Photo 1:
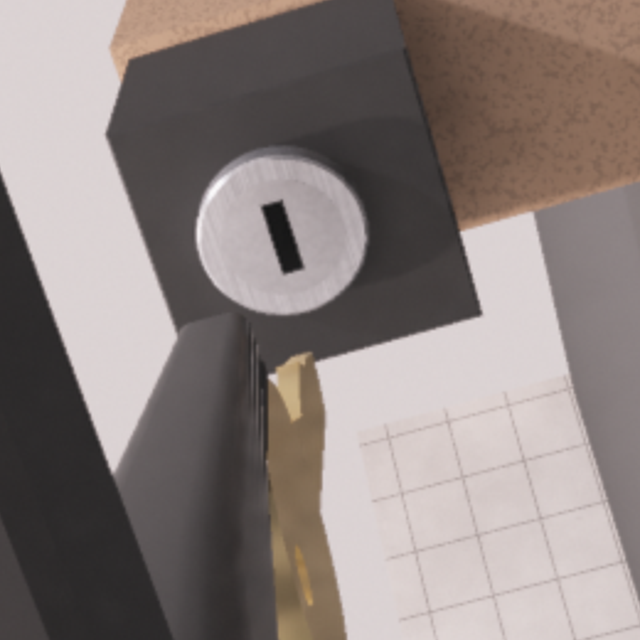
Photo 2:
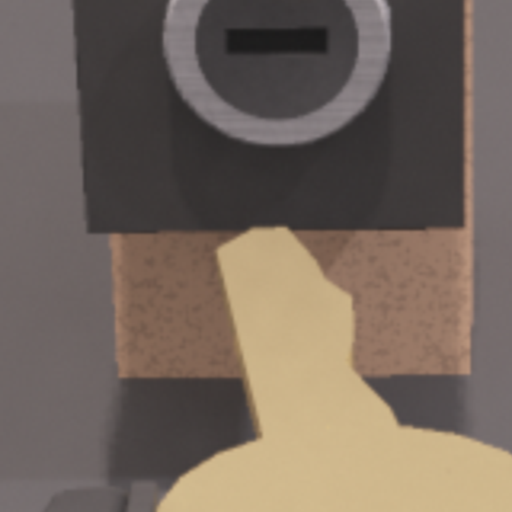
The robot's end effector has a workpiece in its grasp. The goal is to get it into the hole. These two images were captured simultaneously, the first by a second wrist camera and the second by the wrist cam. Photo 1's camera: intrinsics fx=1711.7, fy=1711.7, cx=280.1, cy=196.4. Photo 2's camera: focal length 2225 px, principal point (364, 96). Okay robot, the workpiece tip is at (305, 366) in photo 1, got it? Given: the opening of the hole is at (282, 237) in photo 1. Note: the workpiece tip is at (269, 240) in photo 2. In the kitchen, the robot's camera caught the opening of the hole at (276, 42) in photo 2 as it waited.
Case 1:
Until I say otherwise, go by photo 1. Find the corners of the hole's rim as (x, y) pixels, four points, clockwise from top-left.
(259, 205), (282, 199), (305, 268), (282, 275)
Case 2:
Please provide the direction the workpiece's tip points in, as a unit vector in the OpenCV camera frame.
[0.05, -0.19, 0.98]
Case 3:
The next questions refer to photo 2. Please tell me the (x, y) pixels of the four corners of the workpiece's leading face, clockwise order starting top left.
(252, 229), (286, 227), (286, 252), (252, 254)
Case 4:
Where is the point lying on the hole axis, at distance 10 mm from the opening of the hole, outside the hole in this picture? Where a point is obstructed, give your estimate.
(272, 82)
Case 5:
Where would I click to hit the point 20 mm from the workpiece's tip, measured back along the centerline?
(308, 369)
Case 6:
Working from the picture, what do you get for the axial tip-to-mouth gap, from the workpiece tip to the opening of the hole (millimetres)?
37
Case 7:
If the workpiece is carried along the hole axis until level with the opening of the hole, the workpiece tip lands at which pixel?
(286, 69)
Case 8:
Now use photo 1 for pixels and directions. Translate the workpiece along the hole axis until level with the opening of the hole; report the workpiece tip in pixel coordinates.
(300, 225)
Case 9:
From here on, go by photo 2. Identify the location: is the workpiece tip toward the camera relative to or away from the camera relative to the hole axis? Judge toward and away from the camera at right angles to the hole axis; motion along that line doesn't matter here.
away
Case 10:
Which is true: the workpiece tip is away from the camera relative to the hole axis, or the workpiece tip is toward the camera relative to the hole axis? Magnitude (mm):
2 mm away
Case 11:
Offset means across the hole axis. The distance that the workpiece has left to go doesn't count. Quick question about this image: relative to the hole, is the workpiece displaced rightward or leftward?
It's displaced rightward.
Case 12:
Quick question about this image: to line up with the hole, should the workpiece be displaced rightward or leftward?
It should be displaced leftward.
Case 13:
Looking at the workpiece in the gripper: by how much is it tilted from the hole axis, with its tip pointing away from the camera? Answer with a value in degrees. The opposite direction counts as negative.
1
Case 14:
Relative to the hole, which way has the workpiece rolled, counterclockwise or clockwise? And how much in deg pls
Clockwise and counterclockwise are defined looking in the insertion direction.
1 deg clockwise
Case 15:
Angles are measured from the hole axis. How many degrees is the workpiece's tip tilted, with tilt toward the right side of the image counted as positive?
-9°
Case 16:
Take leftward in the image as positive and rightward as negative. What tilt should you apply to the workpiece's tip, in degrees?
-9°
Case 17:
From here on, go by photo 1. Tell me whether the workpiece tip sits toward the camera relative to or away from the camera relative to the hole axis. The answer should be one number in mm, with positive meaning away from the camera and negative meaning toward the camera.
-1
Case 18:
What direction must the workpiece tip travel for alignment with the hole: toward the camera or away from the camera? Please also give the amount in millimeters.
1 mm away
